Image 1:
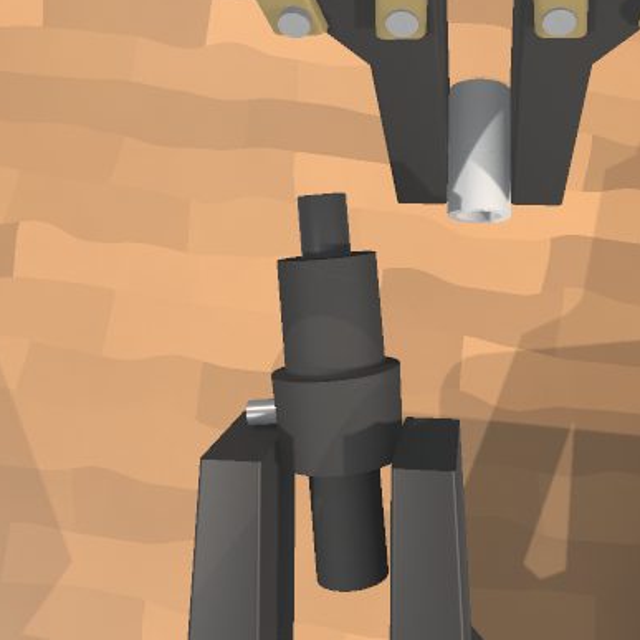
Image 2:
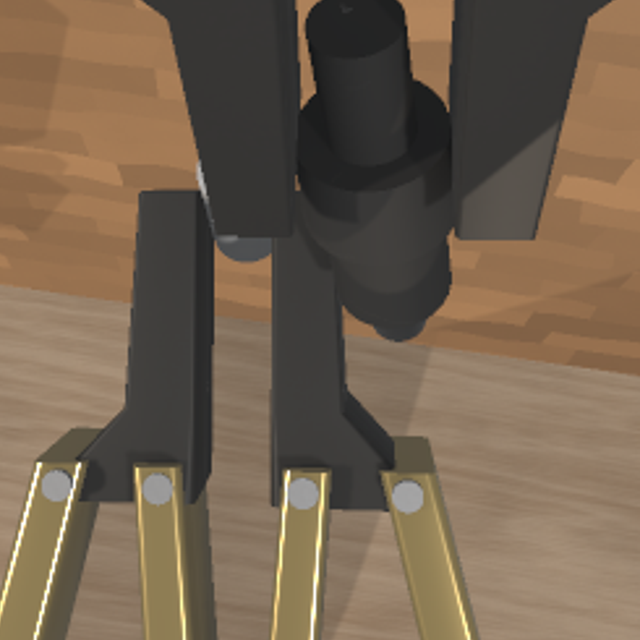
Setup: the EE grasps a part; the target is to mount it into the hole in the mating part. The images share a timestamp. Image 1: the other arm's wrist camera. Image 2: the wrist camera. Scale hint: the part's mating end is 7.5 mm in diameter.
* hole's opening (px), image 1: [478, 216]
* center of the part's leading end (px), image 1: [321, 194]
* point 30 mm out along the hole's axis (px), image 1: [477, 392]
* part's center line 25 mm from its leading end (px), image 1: [334, 358]
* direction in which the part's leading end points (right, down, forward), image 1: [-0.09, -0.99, 0.06]
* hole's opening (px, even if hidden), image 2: [234, 170]
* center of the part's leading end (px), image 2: [399, 319]
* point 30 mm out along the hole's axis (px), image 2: [213, 73]
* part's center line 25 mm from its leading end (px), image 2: [382, 207]
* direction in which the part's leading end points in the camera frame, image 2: [0.17, 0.65, 0.74]
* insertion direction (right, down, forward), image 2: [0.09, 0.43, 0.90]
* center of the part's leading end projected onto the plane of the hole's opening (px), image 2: [399, 325]
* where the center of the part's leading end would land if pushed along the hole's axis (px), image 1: [322, 178]
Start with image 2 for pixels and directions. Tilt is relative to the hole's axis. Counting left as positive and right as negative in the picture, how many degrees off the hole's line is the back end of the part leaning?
4°
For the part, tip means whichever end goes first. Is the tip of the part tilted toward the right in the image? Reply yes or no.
yes
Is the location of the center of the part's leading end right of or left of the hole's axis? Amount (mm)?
21.1 mm right
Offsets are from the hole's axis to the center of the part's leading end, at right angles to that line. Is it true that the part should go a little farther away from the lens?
Yes
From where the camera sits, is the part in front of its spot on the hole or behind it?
in front
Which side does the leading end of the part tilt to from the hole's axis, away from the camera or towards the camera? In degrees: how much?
16° towards
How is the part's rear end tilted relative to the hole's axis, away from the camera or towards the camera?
away
